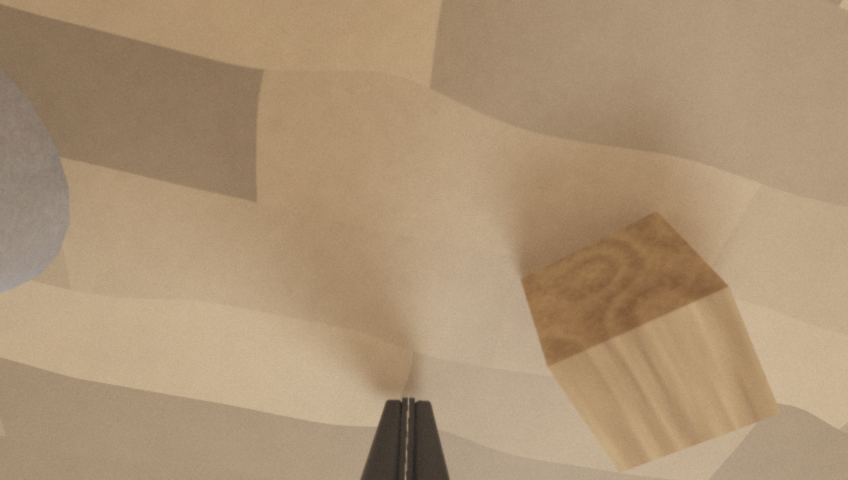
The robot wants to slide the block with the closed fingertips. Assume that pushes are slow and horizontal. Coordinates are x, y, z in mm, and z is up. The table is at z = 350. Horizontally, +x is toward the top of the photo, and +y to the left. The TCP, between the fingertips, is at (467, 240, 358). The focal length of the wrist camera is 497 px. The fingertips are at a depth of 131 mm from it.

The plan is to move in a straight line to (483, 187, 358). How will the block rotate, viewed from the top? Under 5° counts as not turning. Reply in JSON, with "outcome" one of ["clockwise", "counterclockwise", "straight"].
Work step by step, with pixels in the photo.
The push goes from (407, 418) to (617, 375).
In the photo, it goes mostly right.
The center of mass is at (638, 340). Projected to the push's height, it's at (627, 321).
The push's line passes below the center of mass.
Pushing right, below the center of mass, turns it counterclockwise.
Answer: {"outcome": "counterclockwise"}
